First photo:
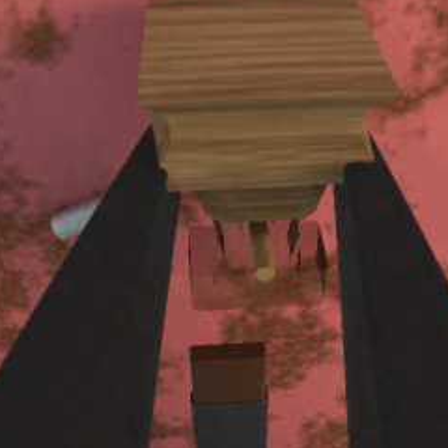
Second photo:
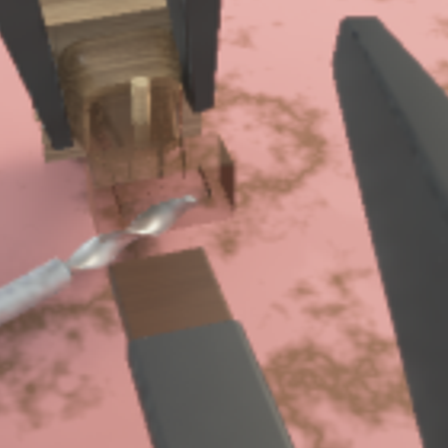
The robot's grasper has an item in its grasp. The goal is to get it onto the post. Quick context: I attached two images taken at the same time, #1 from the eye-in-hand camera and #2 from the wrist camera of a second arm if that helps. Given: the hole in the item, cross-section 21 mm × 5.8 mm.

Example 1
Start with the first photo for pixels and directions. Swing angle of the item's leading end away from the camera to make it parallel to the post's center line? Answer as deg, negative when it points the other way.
-1

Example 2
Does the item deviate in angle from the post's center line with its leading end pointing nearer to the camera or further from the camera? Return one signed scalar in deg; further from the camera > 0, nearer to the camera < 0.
1

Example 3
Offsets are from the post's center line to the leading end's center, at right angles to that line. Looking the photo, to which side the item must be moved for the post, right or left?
Left

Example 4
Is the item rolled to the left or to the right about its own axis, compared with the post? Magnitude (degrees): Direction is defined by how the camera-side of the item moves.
0 deg

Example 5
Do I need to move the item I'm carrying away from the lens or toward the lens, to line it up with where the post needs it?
I need to move it toward the lens.

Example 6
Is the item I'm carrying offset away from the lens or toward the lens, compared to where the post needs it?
It's offset away from the lens.

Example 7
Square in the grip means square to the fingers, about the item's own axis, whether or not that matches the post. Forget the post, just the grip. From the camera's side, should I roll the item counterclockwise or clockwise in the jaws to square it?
clockwise

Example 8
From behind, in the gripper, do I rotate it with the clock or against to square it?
with
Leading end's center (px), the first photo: (256, 282)
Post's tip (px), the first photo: (227, 351)
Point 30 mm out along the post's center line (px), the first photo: (224, 273)
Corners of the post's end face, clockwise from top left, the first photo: (189, 345), (264, 341), (266, 356), (189, 361)
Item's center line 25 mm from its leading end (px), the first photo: (257, 207)
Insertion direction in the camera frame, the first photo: [-0.01, 0.81, 0.59]
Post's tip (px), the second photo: (156, 264)
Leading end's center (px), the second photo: (166, 204)
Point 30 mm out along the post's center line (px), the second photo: (123, 174)
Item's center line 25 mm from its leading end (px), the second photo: (140, 138)
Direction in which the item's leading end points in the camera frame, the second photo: [0.18, 0.54, -0.82]
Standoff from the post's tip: 22 mm
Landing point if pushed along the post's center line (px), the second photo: (193, 271)
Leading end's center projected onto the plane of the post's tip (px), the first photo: (255, 338)
